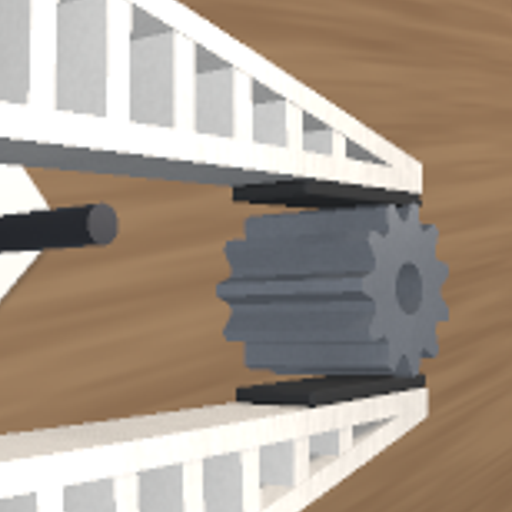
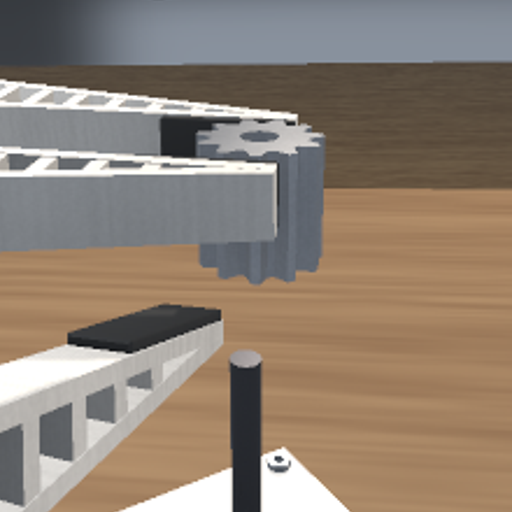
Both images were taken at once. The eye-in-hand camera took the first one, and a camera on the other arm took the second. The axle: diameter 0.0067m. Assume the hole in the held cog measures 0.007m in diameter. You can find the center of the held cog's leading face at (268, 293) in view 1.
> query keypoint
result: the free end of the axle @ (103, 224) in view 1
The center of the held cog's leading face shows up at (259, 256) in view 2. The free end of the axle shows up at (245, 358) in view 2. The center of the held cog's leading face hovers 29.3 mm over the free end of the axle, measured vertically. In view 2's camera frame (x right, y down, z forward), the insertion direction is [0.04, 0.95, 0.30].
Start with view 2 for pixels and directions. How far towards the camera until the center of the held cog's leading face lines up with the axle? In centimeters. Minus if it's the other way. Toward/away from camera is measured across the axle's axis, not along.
-1.22
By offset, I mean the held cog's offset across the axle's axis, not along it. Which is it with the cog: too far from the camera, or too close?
Too close to the camera, 12.2 mm.
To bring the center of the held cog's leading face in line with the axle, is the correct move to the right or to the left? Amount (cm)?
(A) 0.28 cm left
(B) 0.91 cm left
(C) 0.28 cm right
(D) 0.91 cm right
A
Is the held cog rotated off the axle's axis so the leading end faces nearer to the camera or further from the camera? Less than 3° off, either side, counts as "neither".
neither
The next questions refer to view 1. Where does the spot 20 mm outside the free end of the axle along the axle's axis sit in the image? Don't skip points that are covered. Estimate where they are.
(196, 215)
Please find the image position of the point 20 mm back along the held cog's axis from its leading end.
(387, 289)
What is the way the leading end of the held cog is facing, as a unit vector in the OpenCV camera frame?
[-0.84, 0.04, 0.54]
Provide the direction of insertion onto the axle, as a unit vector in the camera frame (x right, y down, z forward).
[-0.84, 0.03, 0.55]
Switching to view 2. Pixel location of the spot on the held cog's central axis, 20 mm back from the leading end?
(259, 154)
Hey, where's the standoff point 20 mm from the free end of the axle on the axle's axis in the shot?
(244, 272)
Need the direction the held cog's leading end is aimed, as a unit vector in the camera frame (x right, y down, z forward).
[0.03, 0.96, 0.29]
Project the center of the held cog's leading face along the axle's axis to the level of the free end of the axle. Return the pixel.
(259, 392)
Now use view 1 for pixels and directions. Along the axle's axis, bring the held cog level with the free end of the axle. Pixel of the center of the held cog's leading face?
(126, 297)
